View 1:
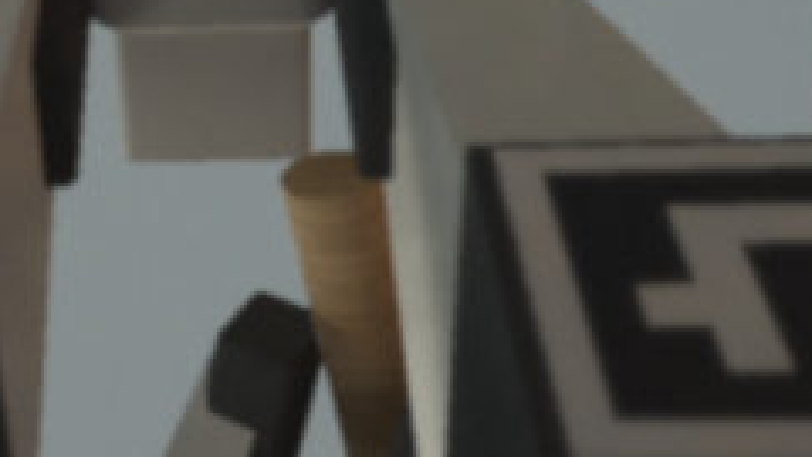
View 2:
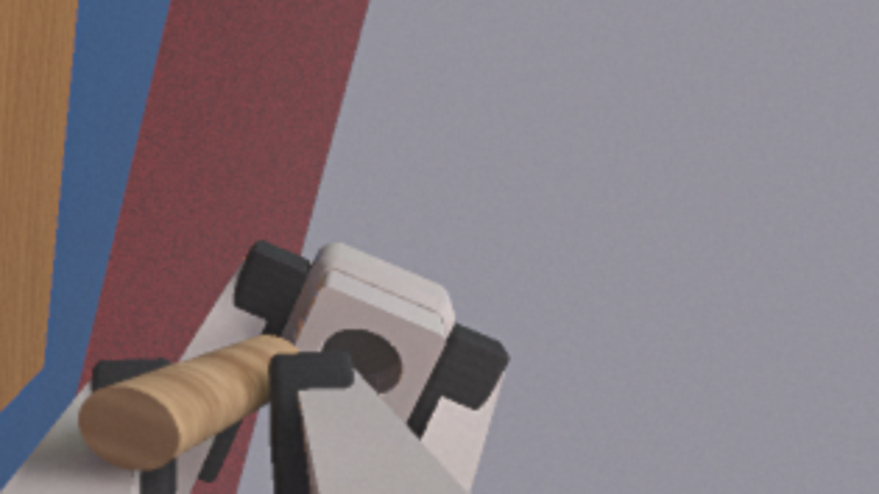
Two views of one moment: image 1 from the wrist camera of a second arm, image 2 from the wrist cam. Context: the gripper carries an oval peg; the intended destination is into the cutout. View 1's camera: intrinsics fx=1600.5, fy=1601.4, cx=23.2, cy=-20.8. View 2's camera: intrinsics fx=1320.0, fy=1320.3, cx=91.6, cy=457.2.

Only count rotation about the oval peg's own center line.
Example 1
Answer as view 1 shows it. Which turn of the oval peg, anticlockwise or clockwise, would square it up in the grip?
Clockwise
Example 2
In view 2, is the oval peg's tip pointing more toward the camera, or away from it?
Away
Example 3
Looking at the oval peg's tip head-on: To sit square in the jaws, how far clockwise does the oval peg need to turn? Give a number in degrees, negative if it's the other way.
+20
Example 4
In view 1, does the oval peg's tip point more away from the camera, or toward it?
Toward
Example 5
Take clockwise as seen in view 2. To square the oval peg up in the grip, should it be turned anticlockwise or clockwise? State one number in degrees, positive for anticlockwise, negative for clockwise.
+20
